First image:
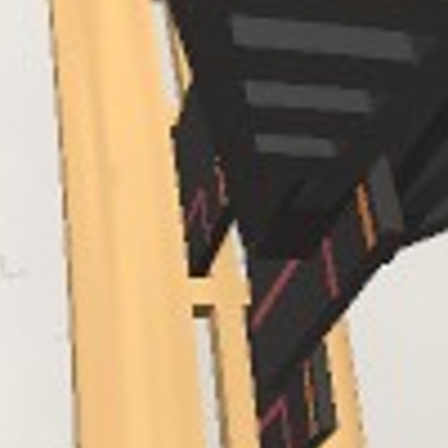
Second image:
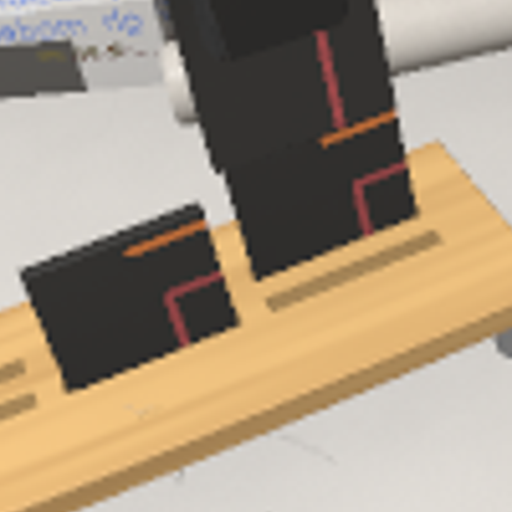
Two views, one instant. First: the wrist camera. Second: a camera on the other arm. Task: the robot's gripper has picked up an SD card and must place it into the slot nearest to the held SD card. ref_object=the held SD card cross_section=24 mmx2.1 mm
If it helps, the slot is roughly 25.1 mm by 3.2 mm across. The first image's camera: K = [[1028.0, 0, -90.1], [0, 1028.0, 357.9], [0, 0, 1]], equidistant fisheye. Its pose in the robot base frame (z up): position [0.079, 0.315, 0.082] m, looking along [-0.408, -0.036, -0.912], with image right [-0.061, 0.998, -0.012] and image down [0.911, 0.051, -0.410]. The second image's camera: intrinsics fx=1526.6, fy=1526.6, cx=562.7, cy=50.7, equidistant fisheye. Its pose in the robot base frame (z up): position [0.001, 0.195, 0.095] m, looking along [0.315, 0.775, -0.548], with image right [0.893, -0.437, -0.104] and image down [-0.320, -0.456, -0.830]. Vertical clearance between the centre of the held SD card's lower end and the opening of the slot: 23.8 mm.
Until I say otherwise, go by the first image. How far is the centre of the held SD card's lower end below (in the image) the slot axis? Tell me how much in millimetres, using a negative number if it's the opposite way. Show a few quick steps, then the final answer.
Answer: Leading end at (257, 287), slot at (213, 392)
Gap along the axis ≈ 23.8 mm
Pushed straight in, it lands at (203, 376)
Its miss has a component of 16.7 px up in the image
Scale that way ≈ 7.35 px/mm
Offset = 16.7 / 7.35 = 2.3 mm
Final answer: -2.3
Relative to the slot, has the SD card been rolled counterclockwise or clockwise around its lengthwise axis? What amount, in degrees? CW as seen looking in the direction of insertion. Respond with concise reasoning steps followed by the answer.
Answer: Across its leading end, its midline runs from (247, 287) to (266, 288)
Matched to the slot, that would run from (247, 287) to (266, 288)
So it's rolled about 0°
Final answer: 0 degrees
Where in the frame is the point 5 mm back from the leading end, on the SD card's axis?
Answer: (270, 265)
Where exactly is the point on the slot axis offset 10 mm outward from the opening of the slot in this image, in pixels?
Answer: (234, 360)
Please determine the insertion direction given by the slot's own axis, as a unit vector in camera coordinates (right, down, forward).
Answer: [0.01, 0.41, 0.91]
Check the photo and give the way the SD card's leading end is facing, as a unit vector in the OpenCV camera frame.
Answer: [0.01, 0.40, 0.91]
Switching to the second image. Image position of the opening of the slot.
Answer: (354, 270)
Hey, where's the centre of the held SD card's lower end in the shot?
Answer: (305, 136)
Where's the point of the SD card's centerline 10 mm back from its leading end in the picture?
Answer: (288, 69)
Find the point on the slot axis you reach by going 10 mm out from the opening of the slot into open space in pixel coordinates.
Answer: (339, 212)
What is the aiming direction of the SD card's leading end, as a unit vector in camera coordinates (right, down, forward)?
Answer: [0.10, 0.83, 0.54]
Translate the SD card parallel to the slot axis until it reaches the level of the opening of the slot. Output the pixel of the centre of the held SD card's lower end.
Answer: (341, 281)
